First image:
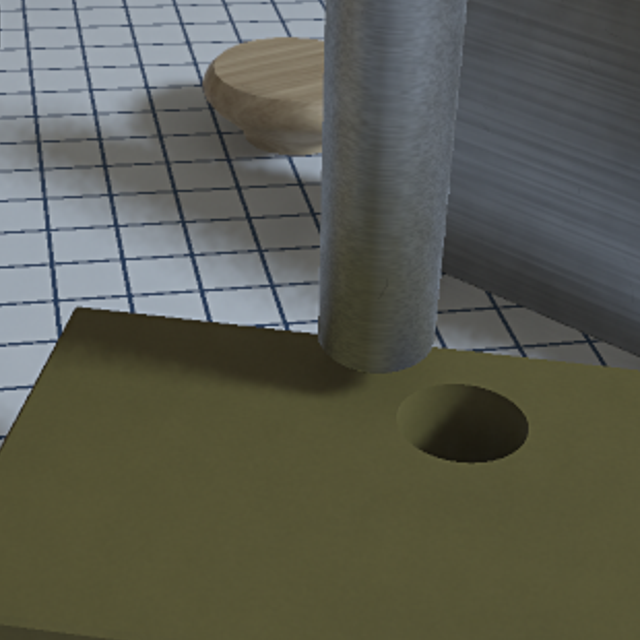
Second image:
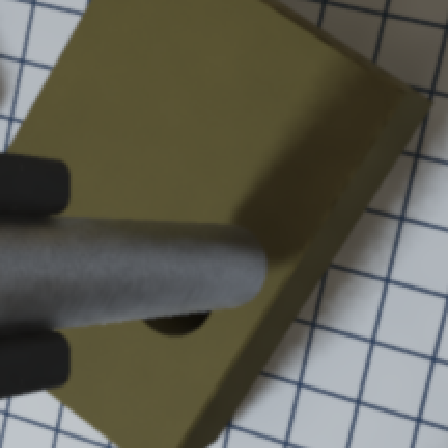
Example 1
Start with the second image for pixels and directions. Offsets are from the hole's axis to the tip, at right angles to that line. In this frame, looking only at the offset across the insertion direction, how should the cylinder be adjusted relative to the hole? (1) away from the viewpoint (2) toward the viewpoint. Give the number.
1
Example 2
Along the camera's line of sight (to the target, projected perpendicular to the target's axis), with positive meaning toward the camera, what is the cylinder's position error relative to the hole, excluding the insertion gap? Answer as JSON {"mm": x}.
{"mm": 14.5}
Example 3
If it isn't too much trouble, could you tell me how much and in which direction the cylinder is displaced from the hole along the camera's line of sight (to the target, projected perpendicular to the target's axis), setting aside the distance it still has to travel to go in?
14.5 mm toward the camera
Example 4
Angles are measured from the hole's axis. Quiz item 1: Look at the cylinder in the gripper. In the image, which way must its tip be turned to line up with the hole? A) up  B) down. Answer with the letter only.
A
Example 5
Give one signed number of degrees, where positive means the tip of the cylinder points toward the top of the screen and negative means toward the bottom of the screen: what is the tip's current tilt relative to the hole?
-5
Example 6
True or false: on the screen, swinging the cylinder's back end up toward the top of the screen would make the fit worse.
True
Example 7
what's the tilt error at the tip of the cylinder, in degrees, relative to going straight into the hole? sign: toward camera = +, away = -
+4°
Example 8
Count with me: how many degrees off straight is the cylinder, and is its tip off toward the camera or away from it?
4 degrees, toward the camera.
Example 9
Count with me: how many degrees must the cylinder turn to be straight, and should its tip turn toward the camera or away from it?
4 degrees, away from the camera.
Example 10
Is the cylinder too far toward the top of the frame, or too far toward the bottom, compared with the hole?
Too far toward the top
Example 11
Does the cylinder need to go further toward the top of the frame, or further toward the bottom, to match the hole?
Further toward the bottom
